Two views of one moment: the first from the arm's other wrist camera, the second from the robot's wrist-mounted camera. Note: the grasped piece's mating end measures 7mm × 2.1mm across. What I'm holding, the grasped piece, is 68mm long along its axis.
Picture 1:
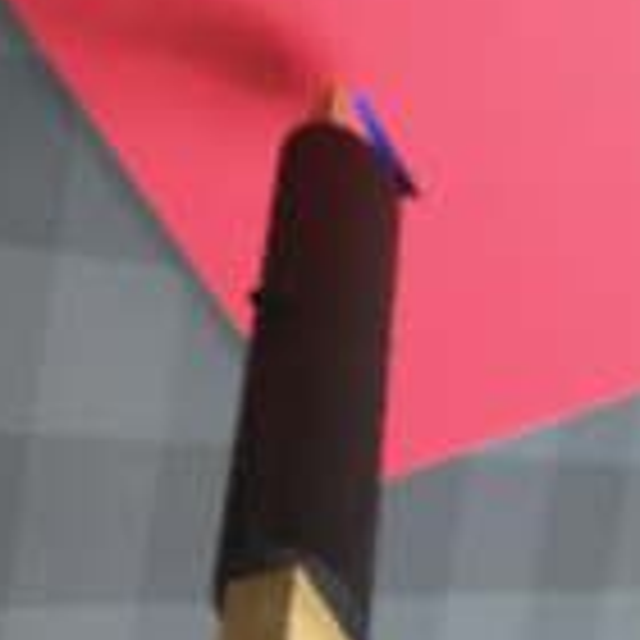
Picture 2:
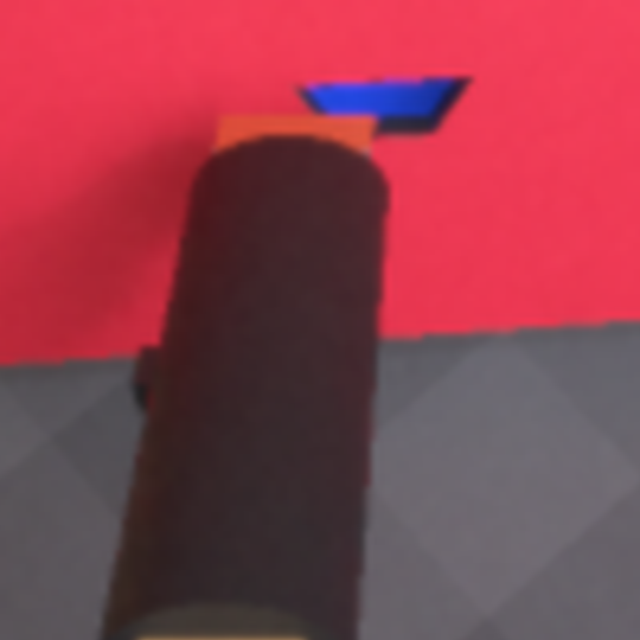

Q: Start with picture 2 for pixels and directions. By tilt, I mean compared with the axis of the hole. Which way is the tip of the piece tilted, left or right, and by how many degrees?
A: Right, 8 degrees
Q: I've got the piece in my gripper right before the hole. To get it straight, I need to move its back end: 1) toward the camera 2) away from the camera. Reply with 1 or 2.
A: 1
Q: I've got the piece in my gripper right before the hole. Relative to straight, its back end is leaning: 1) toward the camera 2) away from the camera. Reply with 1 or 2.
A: 2
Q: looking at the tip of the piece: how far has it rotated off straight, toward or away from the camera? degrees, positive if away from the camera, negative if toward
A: -3°
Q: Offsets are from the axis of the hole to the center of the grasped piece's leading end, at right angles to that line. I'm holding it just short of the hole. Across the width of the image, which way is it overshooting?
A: To the left.
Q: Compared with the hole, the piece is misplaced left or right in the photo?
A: Left
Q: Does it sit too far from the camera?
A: No.
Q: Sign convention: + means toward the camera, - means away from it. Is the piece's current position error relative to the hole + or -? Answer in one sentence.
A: The error is +.
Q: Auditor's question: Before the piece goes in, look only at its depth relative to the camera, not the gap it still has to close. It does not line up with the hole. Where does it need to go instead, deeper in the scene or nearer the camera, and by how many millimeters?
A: Deeper in the scene, 1 mm
